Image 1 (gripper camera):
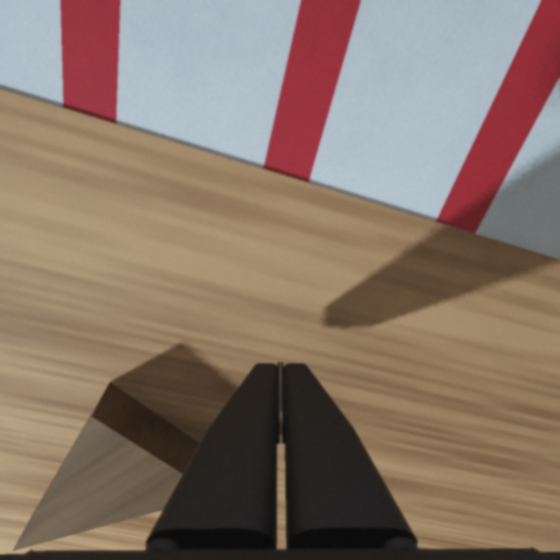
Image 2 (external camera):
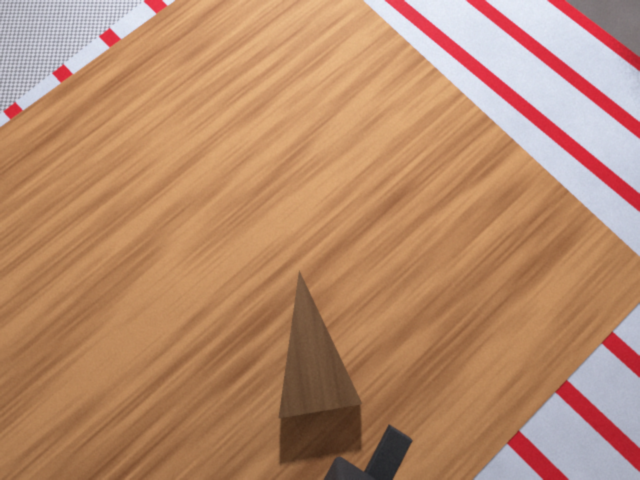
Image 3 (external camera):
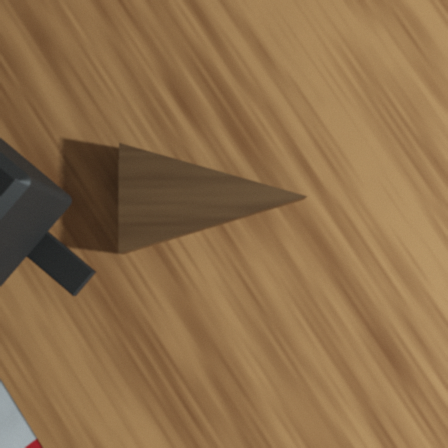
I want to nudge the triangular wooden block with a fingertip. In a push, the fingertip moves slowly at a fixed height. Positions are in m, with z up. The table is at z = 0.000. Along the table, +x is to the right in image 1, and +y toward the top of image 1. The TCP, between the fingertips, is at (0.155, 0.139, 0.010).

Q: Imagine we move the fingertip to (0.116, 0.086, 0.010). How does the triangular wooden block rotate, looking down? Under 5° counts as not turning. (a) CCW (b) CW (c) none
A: b

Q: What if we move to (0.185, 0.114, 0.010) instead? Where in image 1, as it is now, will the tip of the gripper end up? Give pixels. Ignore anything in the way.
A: (374, 429)

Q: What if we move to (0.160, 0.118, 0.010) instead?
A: (296, 419)
